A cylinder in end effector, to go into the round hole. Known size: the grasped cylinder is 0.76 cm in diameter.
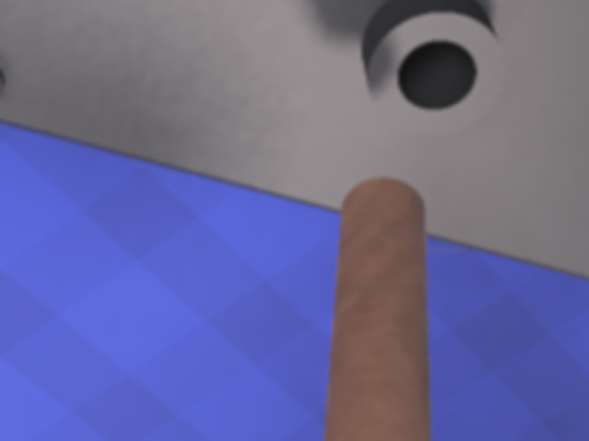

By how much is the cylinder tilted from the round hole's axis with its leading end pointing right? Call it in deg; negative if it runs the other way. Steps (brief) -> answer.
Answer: Leading end at [383, 212]
20 mm back along its center line: [379, 370]
If it were straight, that would be at [413, 369]
The difference has a component of 32.6 px left
At about 13.39 px/mm, that's 32.6 / 13.39 = 2.4 mm
Its back end leans asin(2.4 / 20) = 7° that way, so its leading end points right
=> +7
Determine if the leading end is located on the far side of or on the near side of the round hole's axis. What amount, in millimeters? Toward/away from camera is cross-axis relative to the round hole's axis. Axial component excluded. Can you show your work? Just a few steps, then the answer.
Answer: Leading end at [383, 212], round hole at [437, 75]
Gap along the axis ≈ 14.5 mm
Pushed straight in, it lands at [367, 127]
Its miss has a component of 33.8 px to the far side
Scale that way ≈ 8.62 px/mm
Offset = 33.8 / 8.62 = 3.9 mm
=> 3.9 mm to the far side
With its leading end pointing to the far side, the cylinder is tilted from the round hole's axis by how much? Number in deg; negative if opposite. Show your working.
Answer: Leading end at [383, 212]
20 mm back along its center line: [379, 370]
If it were straight, that would be at [413, 369]
The difference has a component of 5.6 px to the near side
At about 10.09 px/mm, that's 5.6 / 10.09 = 0.6 mm
Its back end leans asin(0.6 / 20) = 2° that way, so its leading end points to the far side
=> +2
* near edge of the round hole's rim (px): [429, 41]
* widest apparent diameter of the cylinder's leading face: 84 px
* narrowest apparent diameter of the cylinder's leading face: 69 px
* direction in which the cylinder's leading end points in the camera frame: [-0.01, -0.46, 0.89]
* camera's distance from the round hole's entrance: 12.0 cm
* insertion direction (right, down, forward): [-0.13, -0.46, 0.88]
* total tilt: 7°
